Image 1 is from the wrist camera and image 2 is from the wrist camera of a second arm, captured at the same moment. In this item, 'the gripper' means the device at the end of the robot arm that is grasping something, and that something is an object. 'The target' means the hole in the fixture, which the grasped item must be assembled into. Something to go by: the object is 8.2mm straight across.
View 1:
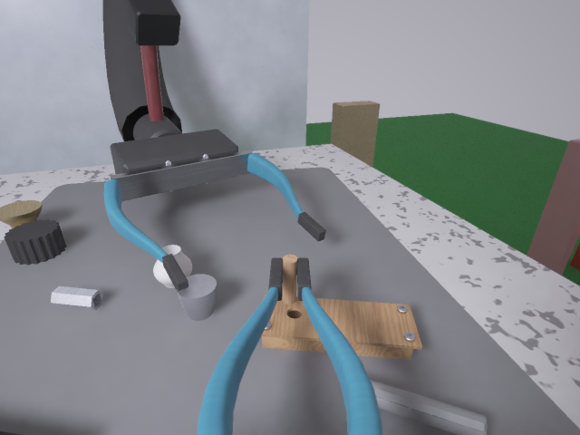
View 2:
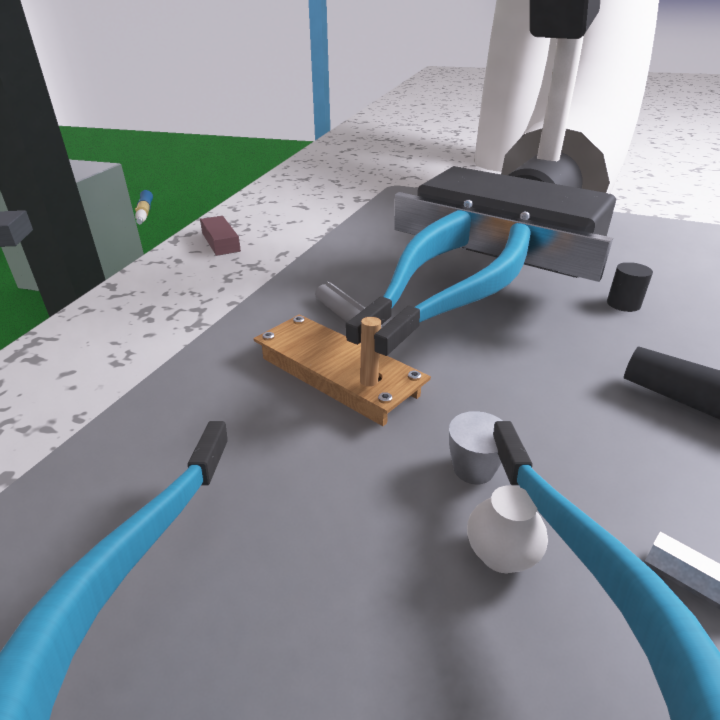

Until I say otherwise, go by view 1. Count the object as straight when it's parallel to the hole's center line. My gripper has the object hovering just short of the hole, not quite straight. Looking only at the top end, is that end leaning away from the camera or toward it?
Toward the camera.

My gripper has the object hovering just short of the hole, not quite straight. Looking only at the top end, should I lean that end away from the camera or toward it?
Away from the camera.

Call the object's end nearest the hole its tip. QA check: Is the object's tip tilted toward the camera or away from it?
The tip is tilted 3° away from the camera.

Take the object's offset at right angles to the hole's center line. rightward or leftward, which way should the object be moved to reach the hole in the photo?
rightward

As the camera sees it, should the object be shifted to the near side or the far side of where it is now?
the near side

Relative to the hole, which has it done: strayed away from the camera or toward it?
away
